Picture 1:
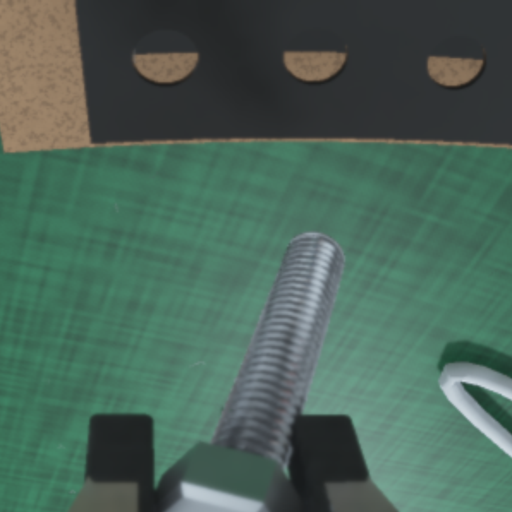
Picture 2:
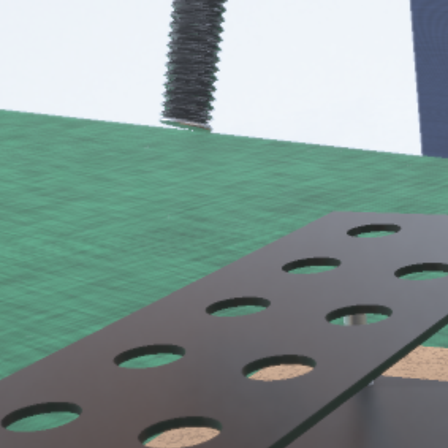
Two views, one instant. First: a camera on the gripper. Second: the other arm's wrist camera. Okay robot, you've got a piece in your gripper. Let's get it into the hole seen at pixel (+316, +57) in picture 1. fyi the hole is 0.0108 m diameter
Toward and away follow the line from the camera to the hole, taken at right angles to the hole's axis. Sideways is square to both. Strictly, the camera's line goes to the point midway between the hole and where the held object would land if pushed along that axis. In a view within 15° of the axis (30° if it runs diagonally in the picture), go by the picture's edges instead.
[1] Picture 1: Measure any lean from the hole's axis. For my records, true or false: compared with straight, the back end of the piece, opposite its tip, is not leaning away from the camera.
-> True

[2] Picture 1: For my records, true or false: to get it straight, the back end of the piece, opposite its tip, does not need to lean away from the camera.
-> False

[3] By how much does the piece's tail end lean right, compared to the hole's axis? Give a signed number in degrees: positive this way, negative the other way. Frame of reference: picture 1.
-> -17

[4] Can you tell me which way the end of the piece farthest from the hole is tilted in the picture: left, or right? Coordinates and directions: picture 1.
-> Left

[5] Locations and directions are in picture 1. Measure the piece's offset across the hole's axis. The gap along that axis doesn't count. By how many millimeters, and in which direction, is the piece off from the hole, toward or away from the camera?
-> 22 mm away from the camera
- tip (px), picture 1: (316, 255)
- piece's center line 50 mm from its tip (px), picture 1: (235, 488)
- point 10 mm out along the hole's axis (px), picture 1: (327, 85)
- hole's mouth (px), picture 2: (311, 265)
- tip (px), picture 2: (185, 126)
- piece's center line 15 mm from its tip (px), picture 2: (195, 39)
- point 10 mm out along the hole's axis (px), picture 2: (304, 209)
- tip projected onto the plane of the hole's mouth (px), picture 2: (206, 256)
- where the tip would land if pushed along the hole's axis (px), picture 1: (295, 172)
